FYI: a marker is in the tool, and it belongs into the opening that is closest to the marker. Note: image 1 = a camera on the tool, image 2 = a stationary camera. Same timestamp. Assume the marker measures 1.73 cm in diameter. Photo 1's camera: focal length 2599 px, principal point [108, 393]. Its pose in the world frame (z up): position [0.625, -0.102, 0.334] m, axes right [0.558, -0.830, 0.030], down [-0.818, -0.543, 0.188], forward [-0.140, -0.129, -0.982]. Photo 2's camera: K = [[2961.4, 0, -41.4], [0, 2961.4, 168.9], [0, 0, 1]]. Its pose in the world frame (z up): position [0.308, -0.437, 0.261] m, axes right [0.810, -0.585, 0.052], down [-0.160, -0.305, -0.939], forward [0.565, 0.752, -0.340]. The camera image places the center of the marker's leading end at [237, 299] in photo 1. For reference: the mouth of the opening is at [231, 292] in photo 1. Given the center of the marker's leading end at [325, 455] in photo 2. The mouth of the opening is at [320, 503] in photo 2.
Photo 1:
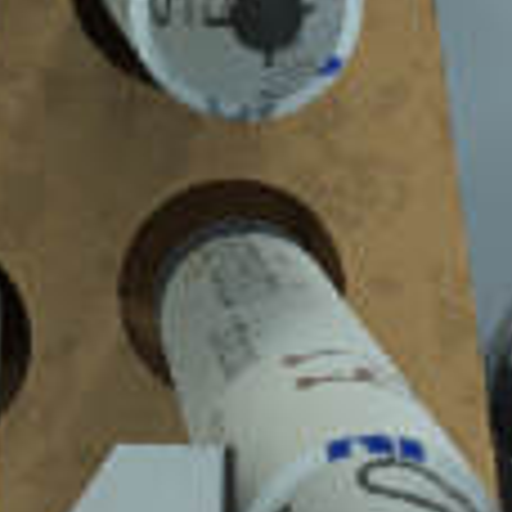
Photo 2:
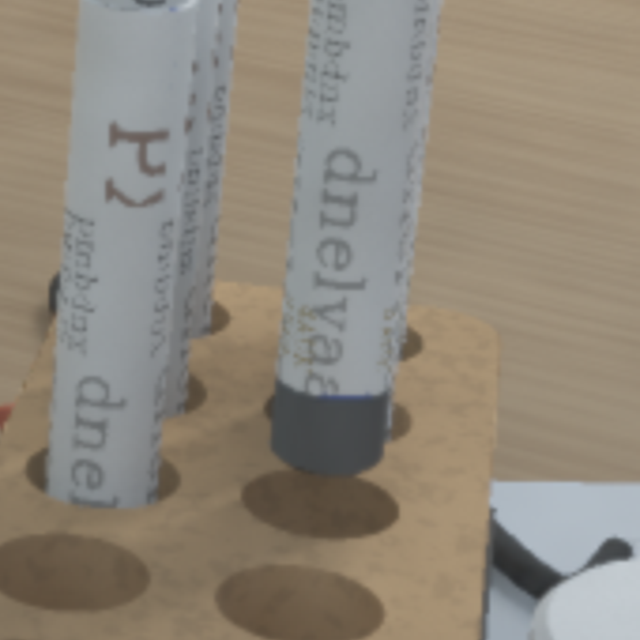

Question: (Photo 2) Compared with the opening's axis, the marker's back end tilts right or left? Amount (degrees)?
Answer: 0°
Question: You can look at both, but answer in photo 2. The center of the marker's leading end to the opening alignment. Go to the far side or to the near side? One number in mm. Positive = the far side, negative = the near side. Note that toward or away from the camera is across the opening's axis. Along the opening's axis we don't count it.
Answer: 0
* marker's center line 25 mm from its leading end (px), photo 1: [257, 340]
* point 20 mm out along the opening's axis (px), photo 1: [247, 322]
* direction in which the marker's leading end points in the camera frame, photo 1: [-0.03, -0.19, 0.98]
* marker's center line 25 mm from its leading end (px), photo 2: [341, 303]
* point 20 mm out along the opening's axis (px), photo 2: [332, 384]
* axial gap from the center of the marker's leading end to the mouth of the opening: 8 mm
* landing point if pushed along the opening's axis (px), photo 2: [321, 501]
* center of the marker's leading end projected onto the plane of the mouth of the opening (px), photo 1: [231, 288]
